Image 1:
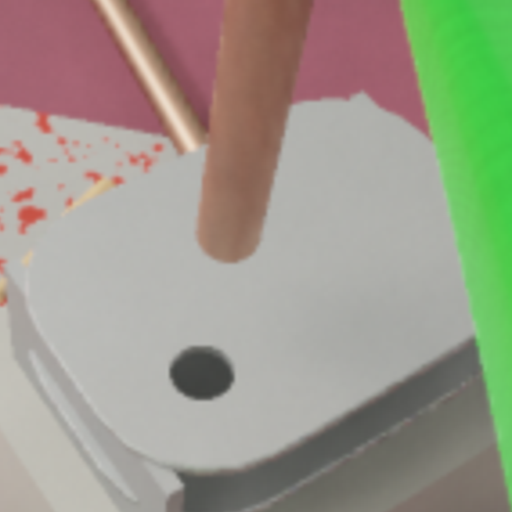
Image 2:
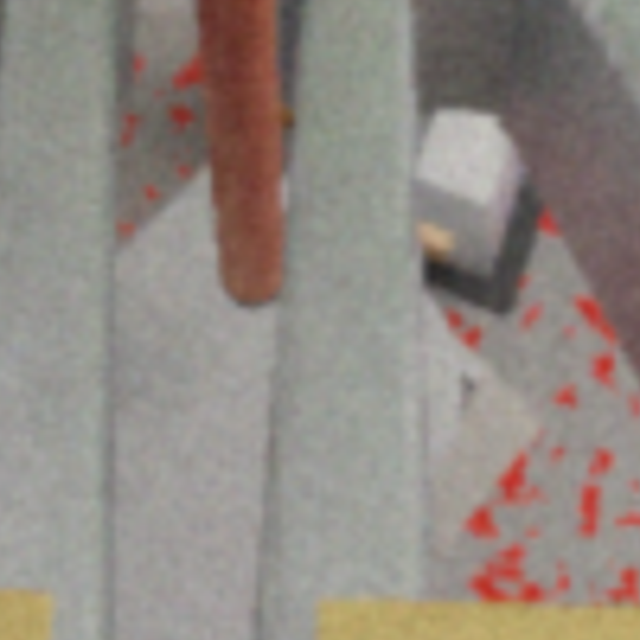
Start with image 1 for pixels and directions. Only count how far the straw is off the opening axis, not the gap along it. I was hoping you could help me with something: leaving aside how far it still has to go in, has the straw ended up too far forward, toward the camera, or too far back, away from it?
back
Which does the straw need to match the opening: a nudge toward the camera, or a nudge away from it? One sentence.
It needs a nudge toward the camera.
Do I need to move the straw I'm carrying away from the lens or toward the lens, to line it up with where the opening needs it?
I need to move it toward the lens.
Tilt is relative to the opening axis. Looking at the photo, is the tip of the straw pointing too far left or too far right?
It's pointing too far left.
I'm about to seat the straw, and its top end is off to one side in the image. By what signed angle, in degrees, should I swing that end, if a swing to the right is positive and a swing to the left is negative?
-2°
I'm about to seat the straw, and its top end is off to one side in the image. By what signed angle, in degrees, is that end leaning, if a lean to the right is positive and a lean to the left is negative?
2°
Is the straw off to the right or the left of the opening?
It's off to the right.
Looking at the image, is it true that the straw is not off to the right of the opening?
No
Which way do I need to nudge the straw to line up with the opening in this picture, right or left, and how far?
Left, 2 mm
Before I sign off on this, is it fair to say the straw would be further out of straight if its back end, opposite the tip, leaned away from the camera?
No
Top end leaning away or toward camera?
toward
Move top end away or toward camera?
away
